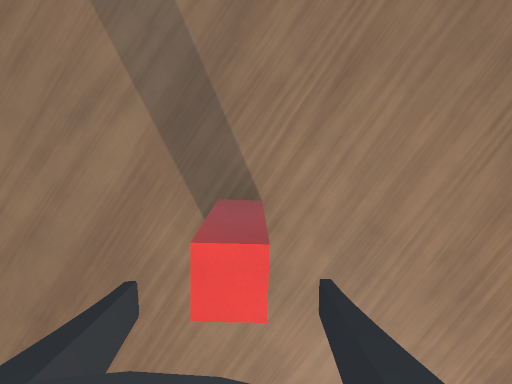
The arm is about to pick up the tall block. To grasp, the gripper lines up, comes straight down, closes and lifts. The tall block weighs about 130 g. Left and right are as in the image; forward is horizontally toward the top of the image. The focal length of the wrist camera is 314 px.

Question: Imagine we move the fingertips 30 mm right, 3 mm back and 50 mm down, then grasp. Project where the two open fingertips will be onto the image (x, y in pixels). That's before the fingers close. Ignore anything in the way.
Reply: (225, 260) and (354, 259)

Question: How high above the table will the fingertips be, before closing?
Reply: 76 mm

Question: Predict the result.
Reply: A finger hits the tall block on the way in.

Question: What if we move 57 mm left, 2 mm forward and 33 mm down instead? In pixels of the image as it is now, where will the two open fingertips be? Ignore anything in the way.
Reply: (46, 262) and (190, 261)

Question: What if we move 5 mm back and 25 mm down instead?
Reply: (157, 283) and (307, 281)
